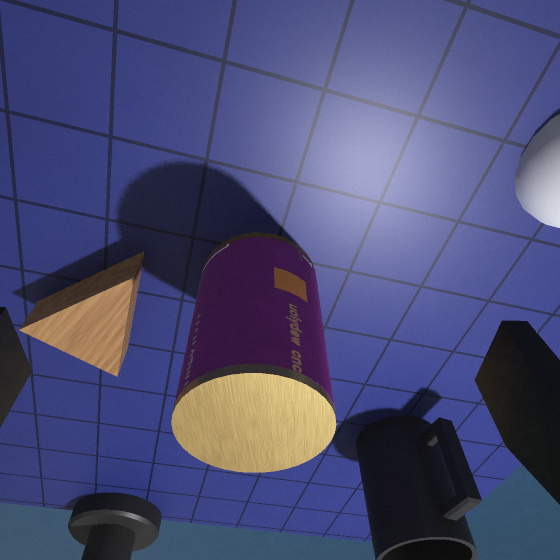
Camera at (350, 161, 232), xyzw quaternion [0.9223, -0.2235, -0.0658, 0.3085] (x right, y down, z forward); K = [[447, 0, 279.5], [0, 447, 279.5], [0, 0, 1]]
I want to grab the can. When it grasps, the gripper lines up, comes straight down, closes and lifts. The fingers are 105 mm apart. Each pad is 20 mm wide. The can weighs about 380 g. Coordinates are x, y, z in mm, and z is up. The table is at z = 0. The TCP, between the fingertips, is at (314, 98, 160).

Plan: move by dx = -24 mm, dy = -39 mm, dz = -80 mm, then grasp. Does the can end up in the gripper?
No.

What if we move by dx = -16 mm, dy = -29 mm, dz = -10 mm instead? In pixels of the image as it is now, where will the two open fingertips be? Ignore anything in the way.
(73, 400) and (438, 406)
